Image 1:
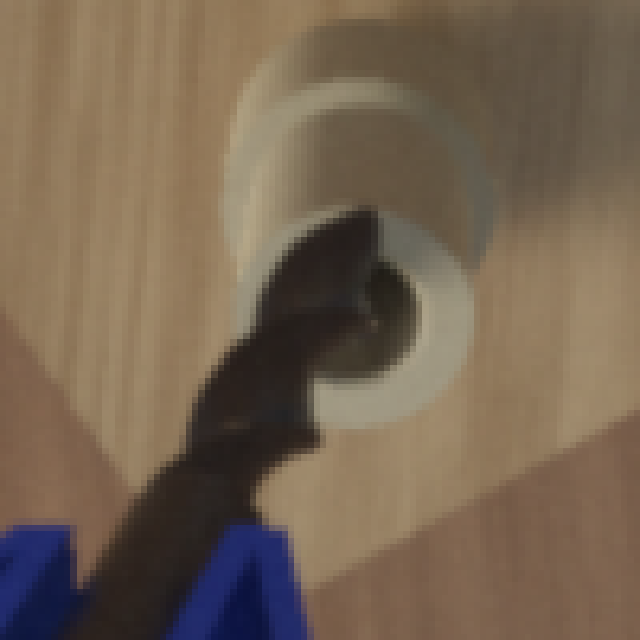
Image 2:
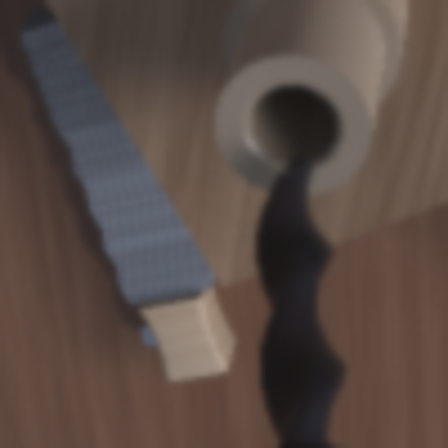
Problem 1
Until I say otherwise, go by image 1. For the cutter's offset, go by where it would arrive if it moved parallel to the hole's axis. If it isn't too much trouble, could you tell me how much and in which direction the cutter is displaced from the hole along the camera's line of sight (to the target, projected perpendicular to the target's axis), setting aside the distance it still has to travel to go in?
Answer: 5 mm toward the camera
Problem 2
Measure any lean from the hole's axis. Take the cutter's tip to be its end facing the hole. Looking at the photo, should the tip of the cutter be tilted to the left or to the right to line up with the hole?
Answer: To the left.
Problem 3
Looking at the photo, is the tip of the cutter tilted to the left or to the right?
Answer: To the right.
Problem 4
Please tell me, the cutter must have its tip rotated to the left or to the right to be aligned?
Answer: To the left.
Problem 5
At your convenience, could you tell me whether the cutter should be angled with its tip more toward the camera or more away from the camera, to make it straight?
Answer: Toward
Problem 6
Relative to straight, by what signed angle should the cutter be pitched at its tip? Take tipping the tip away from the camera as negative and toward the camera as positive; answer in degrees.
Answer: +2°
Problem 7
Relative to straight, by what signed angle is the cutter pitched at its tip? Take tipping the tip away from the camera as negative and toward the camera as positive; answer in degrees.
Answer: -2°
